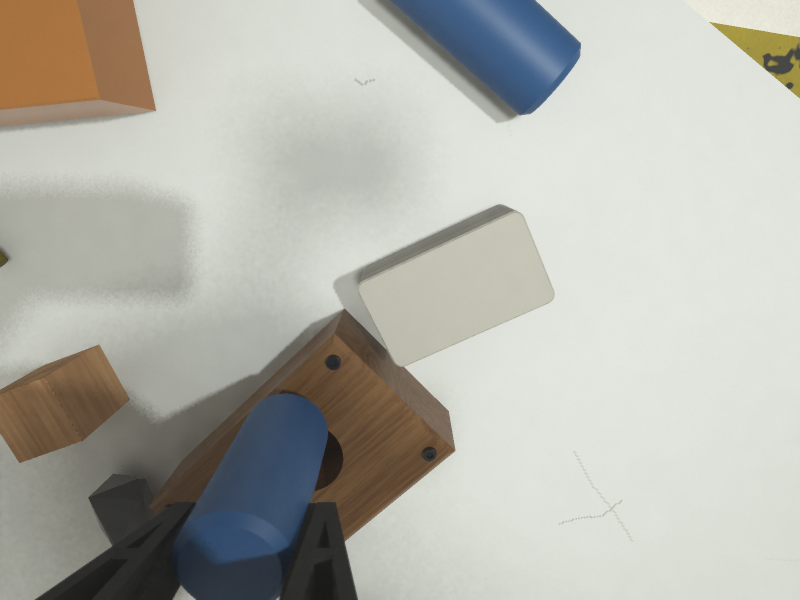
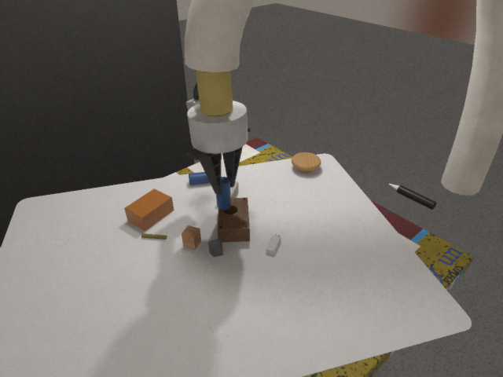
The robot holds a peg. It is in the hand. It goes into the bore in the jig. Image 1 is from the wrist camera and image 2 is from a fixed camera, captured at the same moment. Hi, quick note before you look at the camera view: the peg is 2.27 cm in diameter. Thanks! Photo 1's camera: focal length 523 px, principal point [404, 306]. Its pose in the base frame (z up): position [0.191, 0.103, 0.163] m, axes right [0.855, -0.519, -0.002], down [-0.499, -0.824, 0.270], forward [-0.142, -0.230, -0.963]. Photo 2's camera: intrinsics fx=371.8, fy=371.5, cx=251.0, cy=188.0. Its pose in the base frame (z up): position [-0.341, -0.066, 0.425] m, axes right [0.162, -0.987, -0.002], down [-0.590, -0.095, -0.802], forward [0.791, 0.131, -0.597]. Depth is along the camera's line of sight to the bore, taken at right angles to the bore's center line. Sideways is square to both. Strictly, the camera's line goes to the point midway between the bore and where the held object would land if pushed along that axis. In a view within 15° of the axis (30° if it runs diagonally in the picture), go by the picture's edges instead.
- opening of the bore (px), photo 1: [303, 457]
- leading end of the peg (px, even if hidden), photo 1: [288, 427]
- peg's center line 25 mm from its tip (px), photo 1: [266, 480]
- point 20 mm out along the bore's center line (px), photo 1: [288, 500]
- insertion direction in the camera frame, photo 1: [0.00, -0.27, 0.96]
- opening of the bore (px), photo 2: [230, 209]
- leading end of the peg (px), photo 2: [224, 206]
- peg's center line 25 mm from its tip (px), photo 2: [223, 194]
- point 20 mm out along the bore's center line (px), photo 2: [230, 200]
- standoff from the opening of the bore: 3.7 mm
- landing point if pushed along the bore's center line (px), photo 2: [224, 207]
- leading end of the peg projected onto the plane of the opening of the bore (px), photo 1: [291, 421]

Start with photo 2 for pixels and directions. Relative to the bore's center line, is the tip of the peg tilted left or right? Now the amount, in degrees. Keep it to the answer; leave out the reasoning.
0.5° left

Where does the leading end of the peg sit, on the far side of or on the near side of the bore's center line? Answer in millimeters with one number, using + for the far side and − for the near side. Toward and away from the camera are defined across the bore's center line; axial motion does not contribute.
+6.3

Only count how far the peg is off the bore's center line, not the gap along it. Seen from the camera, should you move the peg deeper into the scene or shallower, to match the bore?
Shallower
